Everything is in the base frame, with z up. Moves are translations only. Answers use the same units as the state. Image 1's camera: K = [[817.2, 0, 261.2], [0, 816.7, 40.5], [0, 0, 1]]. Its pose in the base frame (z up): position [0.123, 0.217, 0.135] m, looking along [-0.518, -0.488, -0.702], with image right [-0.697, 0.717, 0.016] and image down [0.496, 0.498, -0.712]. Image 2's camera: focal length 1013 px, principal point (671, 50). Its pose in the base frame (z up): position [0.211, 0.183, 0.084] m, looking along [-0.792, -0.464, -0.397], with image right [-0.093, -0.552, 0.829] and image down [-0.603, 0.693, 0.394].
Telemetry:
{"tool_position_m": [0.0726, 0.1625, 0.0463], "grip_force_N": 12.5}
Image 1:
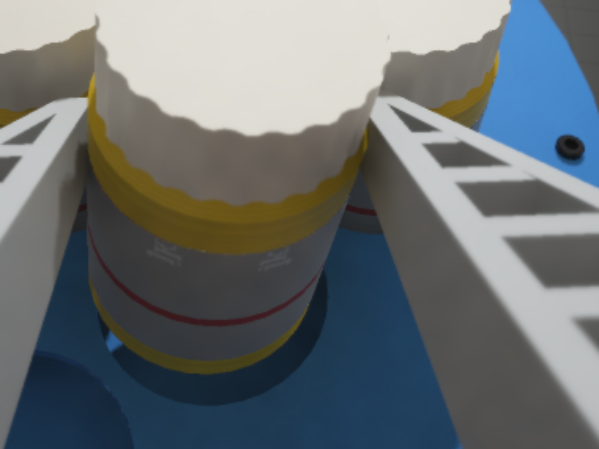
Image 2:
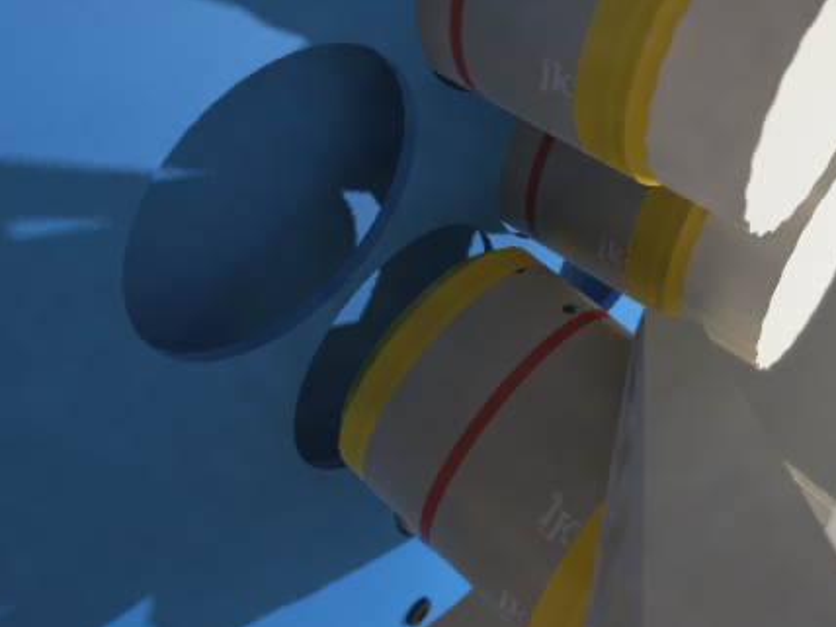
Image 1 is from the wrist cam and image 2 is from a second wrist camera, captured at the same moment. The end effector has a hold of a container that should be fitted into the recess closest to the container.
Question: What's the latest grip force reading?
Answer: 12.5 N
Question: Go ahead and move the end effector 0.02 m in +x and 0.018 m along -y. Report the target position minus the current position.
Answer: [0.0200, -0.0180, 0.0000]
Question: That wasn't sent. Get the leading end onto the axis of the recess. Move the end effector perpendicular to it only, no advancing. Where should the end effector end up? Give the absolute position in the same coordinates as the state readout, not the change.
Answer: [0.0722, 0.1645, 0.0463]
